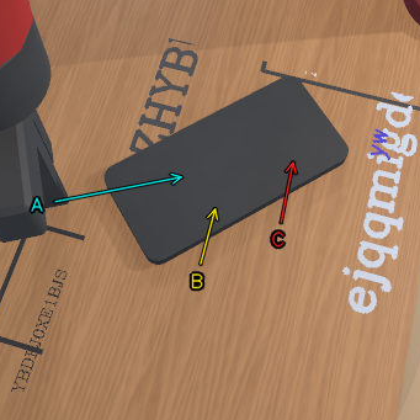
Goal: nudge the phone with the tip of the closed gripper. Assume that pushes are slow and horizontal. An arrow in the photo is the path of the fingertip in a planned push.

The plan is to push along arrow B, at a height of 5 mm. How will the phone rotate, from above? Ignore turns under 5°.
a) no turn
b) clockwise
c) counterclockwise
b
